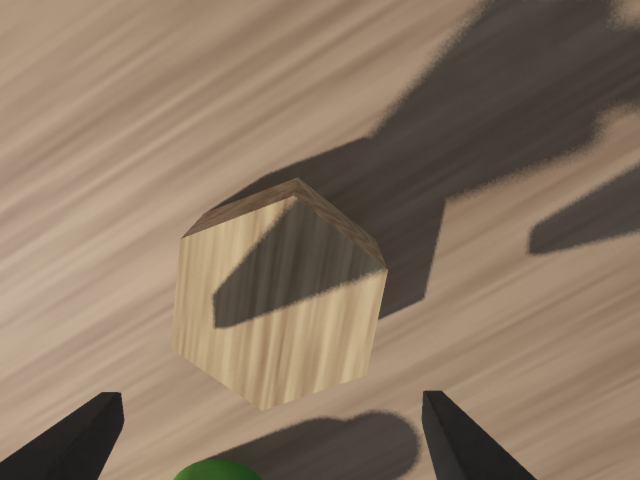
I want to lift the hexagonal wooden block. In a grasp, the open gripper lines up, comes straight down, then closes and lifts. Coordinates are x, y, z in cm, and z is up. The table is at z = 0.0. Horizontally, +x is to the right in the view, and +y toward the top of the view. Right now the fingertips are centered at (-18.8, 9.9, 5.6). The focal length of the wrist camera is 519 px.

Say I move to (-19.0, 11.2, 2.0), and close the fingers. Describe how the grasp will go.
It's held firmly, and lifts cleanly.
